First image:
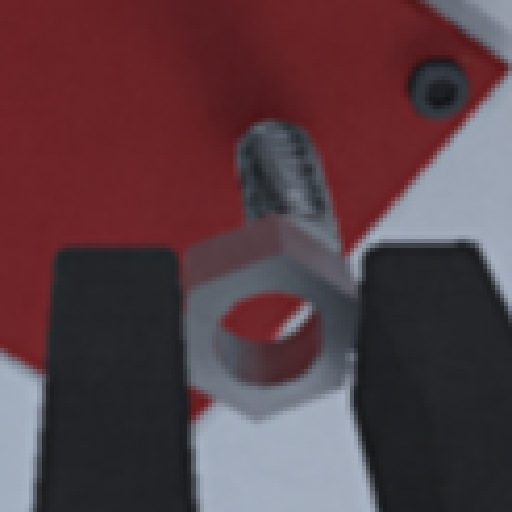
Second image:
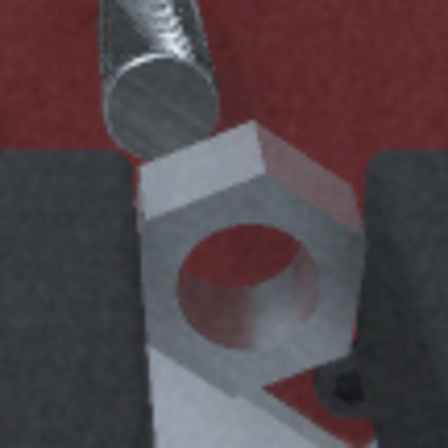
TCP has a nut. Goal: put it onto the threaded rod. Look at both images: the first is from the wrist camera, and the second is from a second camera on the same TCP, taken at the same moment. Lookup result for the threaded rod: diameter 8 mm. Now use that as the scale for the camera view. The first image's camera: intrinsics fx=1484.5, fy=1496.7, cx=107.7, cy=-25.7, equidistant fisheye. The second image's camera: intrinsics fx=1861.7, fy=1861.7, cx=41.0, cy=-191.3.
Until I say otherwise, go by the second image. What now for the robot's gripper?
Swing the nut's back end 4° towards the camera, pivoting on its leading end. Shift the nut 3 mm left and 4 mm towards the camera. Then push it straight on.
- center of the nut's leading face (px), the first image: (261, 295)
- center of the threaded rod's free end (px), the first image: (295, 254)
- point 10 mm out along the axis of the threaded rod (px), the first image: (308, 320)
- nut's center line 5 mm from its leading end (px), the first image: (267, 328)
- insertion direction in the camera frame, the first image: [0.01, -0.35, 0.94]
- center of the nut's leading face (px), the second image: (237, 227)
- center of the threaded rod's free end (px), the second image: (161, 109)
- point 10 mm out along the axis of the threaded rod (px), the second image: (170, 172)
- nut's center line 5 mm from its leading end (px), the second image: (245, 271)
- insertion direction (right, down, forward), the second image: [0.01, -0.23, 0.97]
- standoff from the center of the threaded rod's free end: 11 mm
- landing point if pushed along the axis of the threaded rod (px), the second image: (221, 153)
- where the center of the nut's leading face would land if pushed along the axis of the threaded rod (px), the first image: (250, 223)
